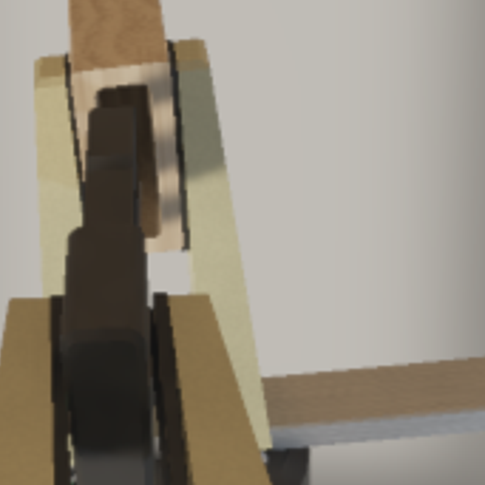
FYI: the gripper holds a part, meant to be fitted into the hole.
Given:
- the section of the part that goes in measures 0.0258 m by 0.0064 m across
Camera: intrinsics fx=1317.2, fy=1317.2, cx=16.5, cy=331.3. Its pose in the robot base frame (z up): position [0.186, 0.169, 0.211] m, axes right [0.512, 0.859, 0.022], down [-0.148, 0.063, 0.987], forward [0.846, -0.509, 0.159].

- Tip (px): [116, 176]
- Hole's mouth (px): [129, 166]
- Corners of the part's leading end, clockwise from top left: [88, 108], [135, 106], [143, 239], [99, 240]
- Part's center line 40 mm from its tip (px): [110, 377]
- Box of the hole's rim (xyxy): [93, 81, 163, 242]
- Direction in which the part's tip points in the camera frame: [0.07, -0.68, 0.73]
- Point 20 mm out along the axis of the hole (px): [138, 255]
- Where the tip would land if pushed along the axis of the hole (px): [116, 167]
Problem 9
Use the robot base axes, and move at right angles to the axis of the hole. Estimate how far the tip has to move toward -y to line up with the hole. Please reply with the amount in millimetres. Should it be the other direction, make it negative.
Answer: -1.8
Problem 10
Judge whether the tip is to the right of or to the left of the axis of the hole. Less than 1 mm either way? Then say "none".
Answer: Left
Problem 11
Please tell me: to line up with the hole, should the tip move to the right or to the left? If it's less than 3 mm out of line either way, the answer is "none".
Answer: none
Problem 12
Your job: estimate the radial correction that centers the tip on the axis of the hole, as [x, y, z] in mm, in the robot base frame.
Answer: [0.9, 1.8, -0.2]
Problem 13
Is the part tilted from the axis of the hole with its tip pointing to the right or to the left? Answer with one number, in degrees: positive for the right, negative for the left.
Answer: 3.8
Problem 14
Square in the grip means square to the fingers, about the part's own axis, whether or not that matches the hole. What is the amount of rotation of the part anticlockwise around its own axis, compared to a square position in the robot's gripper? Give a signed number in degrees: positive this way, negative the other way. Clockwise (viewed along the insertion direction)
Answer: 4.2
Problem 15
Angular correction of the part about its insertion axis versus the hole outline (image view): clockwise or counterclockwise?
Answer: counterclockwise
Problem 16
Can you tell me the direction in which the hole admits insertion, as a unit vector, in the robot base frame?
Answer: [0.73, -0.41, -0.55]
